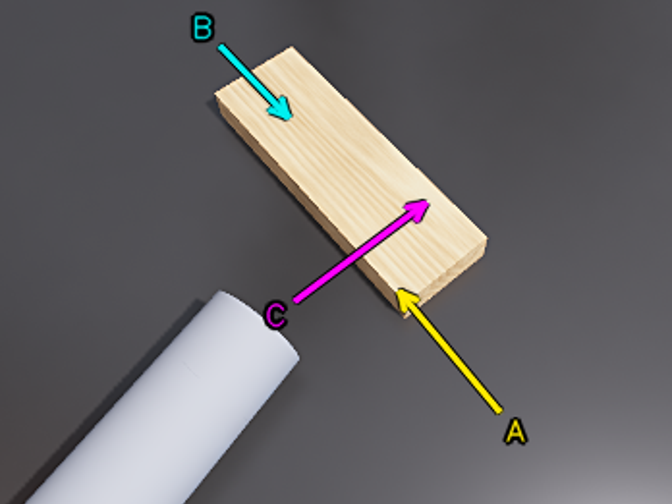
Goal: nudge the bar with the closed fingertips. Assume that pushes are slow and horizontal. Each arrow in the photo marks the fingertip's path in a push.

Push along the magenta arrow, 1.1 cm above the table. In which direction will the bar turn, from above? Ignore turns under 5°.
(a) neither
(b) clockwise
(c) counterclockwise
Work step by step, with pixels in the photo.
The push goes from (296, 300) to (424, 204).
In the photo, it goes mostly right.
The center of mass is at (343, 171).
The push's line passes below the center of mass.
Pushing right, below the center of mass, turns it counterclockwise.
Answer: c
